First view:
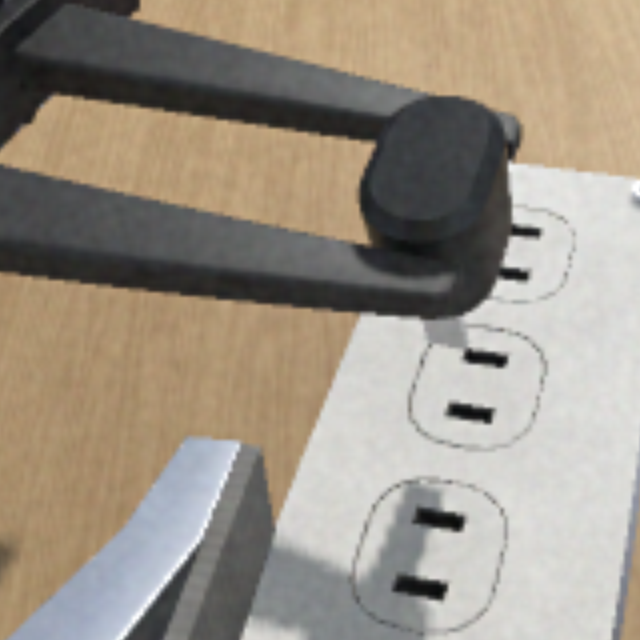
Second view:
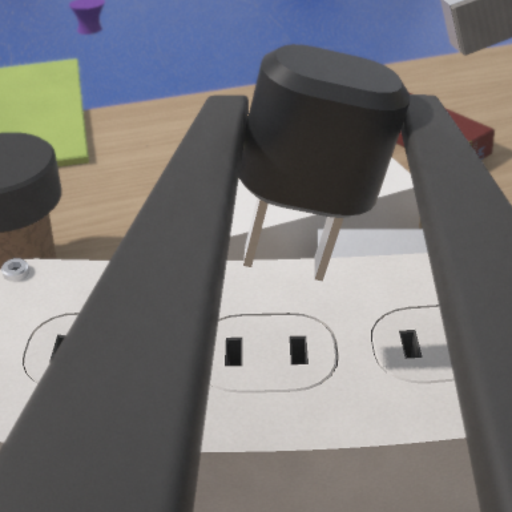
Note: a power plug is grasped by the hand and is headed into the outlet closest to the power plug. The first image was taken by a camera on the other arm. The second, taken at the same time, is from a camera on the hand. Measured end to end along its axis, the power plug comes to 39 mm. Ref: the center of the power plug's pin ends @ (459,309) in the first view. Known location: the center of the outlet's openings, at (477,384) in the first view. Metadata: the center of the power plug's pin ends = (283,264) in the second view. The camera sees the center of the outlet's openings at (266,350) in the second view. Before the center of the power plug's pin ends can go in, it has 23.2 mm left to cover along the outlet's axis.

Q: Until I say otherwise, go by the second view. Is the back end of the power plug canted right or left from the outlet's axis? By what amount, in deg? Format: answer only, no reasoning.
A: Right, 14°
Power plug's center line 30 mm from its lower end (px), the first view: (438,197)
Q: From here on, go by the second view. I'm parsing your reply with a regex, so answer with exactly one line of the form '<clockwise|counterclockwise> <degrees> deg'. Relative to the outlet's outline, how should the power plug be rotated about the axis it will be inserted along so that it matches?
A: counterclockwise 3 deg
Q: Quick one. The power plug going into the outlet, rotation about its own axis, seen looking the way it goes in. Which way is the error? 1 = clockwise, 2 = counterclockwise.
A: 1
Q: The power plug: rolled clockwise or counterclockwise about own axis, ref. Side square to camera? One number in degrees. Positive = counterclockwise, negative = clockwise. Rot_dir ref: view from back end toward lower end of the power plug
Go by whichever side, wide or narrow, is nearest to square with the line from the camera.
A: 8
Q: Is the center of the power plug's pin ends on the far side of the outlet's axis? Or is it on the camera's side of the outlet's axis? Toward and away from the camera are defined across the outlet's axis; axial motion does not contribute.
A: Camera's side
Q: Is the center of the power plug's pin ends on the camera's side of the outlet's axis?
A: Yes
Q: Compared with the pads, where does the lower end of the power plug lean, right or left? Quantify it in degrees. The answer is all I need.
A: Left, 14°
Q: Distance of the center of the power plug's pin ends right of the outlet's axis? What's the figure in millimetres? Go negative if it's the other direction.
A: 4
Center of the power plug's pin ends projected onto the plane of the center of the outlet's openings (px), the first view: (464,399)
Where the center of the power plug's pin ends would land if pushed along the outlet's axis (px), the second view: (285,355)
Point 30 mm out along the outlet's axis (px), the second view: (261,229)
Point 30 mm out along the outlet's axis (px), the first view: (472,263)
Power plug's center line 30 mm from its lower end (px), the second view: (325,118)
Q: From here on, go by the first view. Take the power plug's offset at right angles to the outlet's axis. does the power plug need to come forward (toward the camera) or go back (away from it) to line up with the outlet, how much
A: back, 3 mm
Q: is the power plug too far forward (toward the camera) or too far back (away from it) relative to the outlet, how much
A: too far forward, 3 mm
